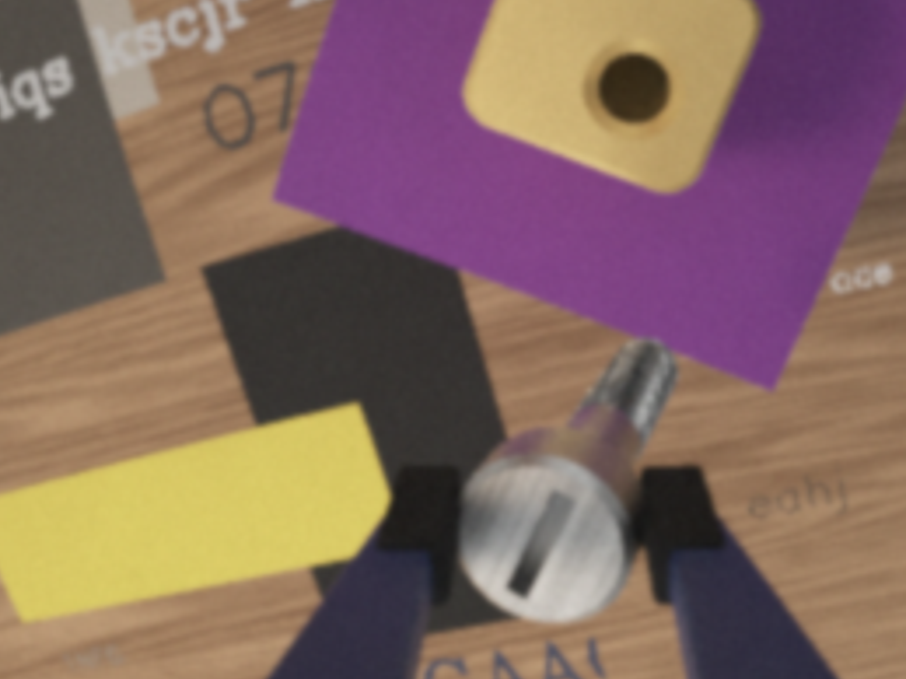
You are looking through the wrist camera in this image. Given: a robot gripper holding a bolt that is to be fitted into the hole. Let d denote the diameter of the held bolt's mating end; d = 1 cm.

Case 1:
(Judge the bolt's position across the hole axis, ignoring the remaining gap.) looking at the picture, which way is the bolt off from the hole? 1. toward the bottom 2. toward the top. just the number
1
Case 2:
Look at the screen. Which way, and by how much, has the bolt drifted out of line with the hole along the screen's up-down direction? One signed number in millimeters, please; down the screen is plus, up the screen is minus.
+40.3 mm
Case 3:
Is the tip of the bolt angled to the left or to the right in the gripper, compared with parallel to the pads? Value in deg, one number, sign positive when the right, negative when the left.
15.1
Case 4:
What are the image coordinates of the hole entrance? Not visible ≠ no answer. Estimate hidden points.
[634, 89]
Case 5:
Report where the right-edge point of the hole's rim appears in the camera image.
[671, 90]
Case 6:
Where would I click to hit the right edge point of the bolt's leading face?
[678, 371]
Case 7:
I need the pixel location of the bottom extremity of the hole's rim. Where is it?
[633, 125]
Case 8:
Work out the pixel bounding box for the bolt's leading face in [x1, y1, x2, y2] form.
[614, 337, 678, 399]
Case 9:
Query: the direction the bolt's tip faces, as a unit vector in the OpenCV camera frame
[0.24, -0.39, 0.89]
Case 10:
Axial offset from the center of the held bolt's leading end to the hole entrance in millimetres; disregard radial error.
Can't tell exactly from nearly end-on: probably 0 to 7 mm. A look from the side would settle it.
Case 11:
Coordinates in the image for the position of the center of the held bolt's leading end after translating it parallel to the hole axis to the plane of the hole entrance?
[646, 364]
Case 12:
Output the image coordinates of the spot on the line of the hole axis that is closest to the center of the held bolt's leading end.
[634, 90]
